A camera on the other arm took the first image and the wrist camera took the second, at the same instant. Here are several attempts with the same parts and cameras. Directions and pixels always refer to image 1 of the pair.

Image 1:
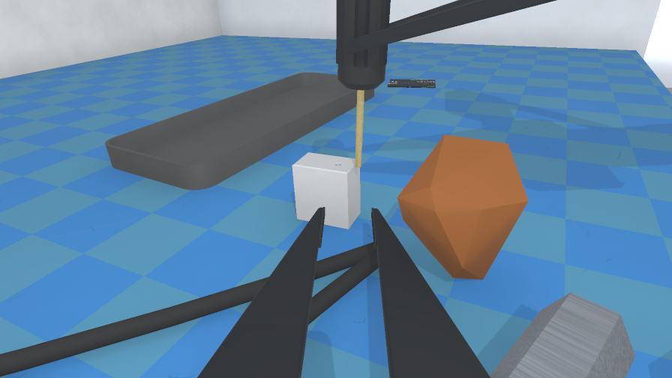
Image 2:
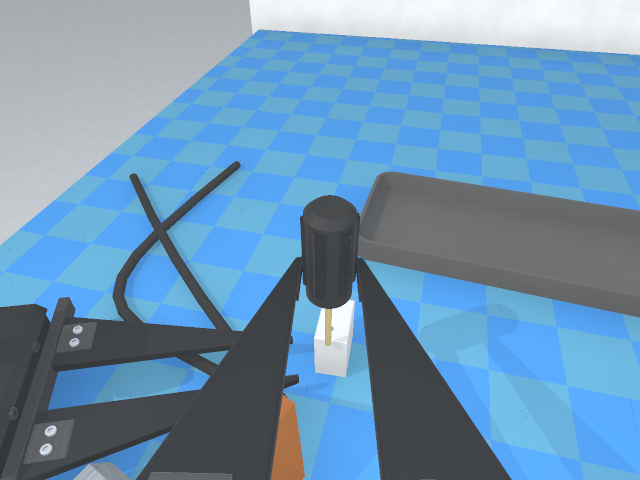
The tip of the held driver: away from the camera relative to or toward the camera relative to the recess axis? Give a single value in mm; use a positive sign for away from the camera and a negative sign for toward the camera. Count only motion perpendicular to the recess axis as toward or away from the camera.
-3

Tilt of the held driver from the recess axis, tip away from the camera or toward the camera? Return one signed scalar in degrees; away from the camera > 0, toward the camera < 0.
0

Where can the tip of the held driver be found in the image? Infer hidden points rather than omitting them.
[358, 166]

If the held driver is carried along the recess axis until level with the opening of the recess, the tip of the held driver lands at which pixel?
[358, 167]

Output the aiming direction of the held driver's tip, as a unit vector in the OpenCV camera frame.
[-0.01, 0.88, 0.47]

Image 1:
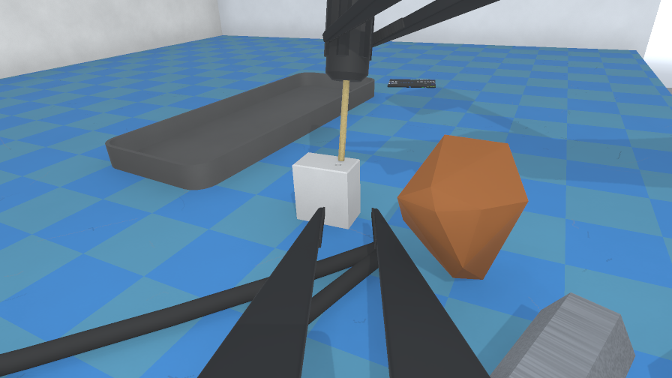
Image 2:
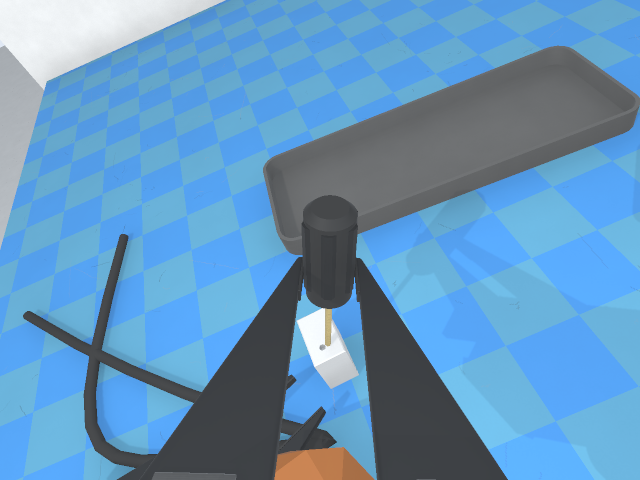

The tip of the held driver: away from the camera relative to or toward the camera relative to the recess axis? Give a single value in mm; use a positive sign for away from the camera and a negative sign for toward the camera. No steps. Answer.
3

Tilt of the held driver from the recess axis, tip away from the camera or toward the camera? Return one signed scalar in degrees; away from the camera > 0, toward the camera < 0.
-17

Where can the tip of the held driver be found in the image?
[341, 160]

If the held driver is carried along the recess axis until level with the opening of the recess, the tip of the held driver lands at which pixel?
[341, 161]

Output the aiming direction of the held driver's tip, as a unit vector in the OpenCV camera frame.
[-0.06, 0.98, 0.18]

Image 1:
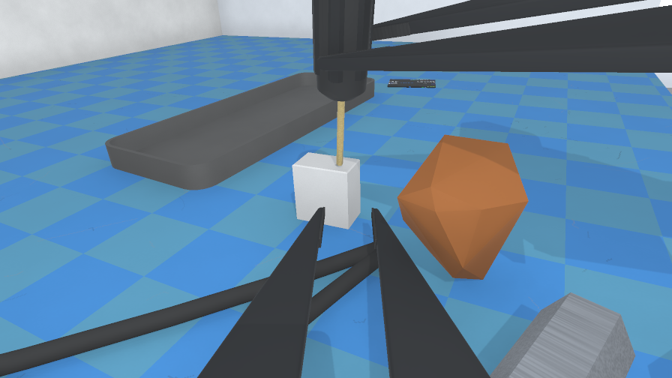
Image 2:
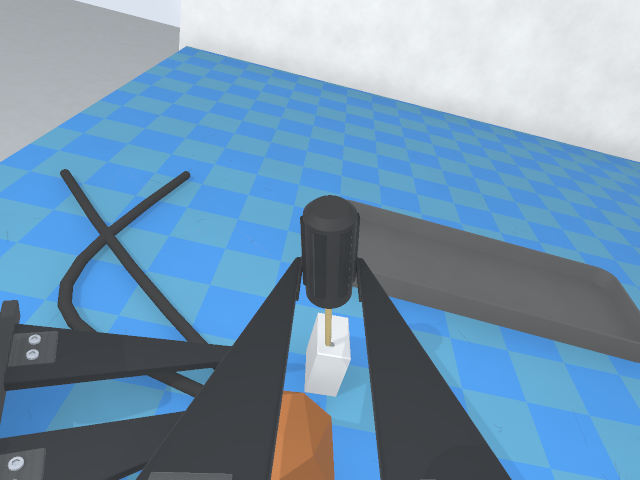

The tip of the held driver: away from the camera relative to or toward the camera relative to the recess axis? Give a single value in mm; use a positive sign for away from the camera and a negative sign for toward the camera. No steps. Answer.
-3

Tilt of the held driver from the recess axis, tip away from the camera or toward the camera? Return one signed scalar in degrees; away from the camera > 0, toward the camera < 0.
15

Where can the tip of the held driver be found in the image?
[339, 164]

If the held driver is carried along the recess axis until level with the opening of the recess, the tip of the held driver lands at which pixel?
[339, 166]

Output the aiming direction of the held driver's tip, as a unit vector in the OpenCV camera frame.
[-0.02, 0.73, 0.68]

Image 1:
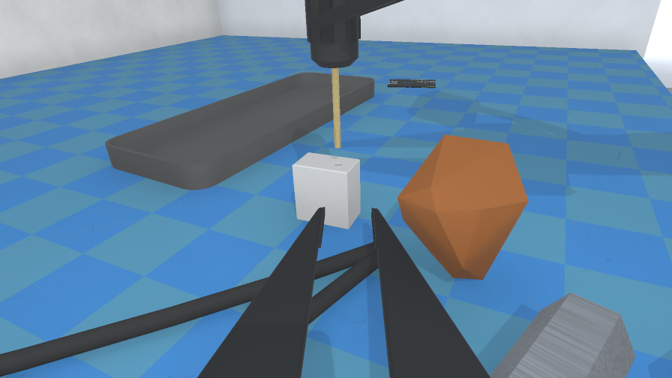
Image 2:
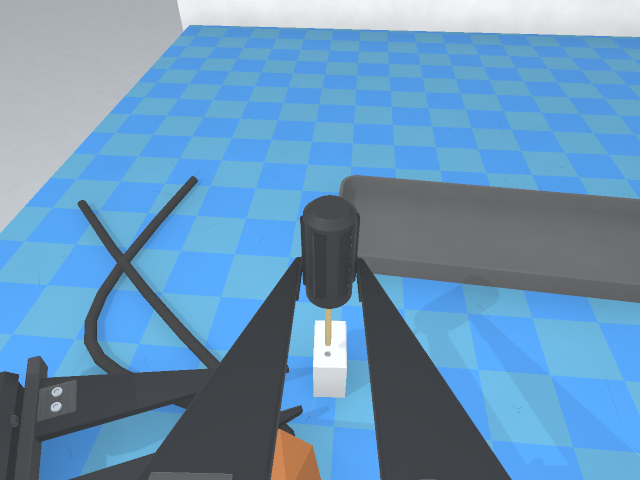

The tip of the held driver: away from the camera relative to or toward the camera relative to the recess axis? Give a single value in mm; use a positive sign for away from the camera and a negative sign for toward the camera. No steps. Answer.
0

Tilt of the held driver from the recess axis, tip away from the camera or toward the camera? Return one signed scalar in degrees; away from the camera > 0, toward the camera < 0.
0

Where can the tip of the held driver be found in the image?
[337, 147]

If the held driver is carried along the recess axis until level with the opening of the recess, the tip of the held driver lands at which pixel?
[338, 164]

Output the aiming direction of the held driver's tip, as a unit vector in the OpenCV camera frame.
[0.03, 0.88, 0.47]
